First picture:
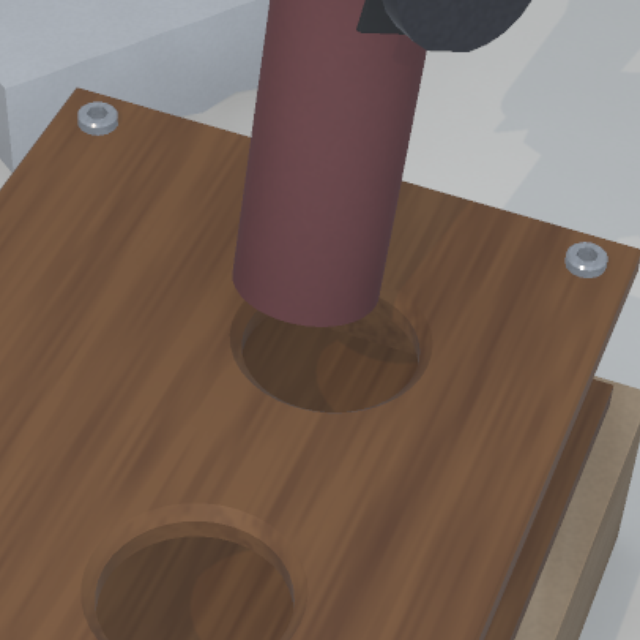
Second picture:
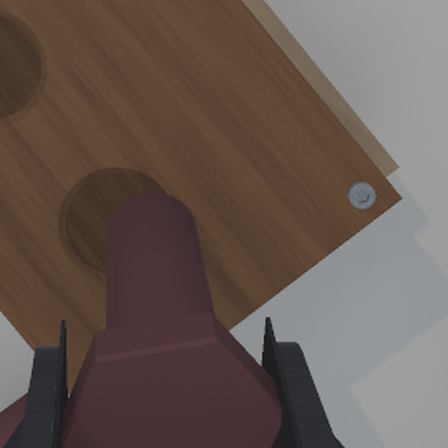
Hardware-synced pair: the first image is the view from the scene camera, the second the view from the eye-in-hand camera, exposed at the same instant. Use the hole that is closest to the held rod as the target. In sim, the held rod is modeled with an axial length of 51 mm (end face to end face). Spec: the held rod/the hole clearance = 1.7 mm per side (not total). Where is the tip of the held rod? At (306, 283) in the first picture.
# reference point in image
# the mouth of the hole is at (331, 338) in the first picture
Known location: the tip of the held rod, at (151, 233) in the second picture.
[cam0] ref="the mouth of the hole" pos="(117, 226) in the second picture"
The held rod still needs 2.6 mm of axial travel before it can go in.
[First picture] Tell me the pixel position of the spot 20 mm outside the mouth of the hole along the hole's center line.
(339, 201)
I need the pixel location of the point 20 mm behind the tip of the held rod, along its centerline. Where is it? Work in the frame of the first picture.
(332, 126)
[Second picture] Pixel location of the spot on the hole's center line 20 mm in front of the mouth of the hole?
(106, 265)
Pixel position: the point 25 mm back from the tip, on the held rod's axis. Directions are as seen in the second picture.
(159, 313)
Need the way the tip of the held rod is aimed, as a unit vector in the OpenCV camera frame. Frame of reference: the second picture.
[-0.04, -0.25, 0.97]
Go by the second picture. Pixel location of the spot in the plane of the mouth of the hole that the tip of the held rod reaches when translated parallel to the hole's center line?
(152, 229)
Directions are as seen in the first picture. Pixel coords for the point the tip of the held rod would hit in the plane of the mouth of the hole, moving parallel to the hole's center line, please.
(305, 300)
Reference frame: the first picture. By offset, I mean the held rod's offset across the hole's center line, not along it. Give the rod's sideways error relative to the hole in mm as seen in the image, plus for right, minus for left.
-3.1 mm
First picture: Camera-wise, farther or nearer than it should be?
Farther
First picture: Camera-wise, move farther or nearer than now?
Nearer
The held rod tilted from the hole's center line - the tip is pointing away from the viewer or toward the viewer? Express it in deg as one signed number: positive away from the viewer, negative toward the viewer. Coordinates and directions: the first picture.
-10
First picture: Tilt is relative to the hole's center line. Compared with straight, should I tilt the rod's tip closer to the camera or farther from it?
Farther from the camera.
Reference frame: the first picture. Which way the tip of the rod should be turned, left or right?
It should be turned to the right.
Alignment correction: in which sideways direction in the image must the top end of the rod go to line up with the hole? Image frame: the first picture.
Left
